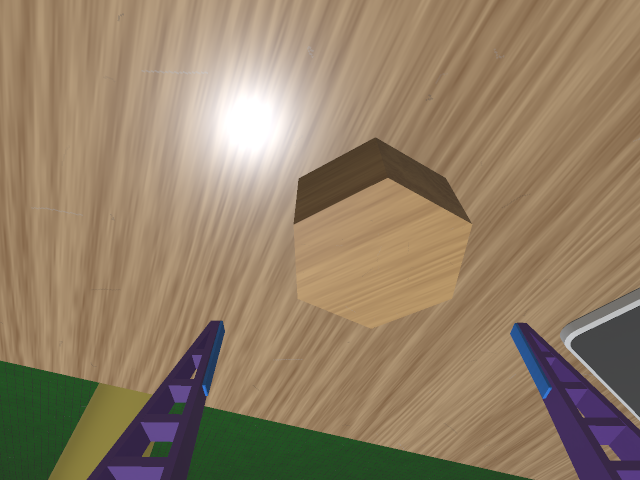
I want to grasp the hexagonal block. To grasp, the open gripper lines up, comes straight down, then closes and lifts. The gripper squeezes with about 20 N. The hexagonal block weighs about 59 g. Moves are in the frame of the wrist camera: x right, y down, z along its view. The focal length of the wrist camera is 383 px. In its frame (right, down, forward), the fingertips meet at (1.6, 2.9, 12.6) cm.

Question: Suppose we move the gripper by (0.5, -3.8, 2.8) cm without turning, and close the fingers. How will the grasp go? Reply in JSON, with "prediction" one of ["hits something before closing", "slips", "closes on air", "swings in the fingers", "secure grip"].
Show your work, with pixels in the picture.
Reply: Open fingertips: (253, 216) and (488, 218)
Their height above the table: 0.7 cm
Way in: clear.
The fingers overlap it by 2.6 cm from their tips.
Width at the pads: 5.8 cm
Once gripped, the pads press on it head-on.
Weight: about 59 g
Center of mass: (373, 237), 0.3 cm horizontally from the middle of where it's gripped
The pads can hold that.
Answer: {"prediction": "secure grip"}

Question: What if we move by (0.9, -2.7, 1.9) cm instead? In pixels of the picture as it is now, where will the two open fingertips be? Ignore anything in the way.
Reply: (259, 244) and (510, 246)

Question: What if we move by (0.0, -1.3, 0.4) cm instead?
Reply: (226, 285) and (506, 287)

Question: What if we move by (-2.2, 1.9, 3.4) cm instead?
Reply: (191, 353) and (418, 355)

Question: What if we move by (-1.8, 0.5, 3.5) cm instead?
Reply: (201, 317) and (426, 319)

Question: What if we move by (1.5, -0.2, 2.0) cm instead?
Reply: (276, 308) and (526, 310)

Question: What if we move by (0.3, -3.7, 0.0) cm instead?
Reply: (232, 213) and (520, 215)
